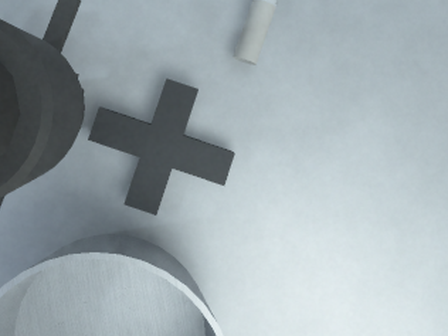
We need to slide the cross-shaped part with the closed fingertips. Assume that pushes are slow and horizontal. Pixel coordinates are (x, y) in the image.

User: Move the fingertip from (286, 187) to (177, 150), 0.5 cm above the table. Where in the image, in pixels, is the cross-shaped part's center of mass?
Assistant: (161, 145)

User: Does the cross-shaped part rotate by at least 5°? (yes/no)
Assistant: no
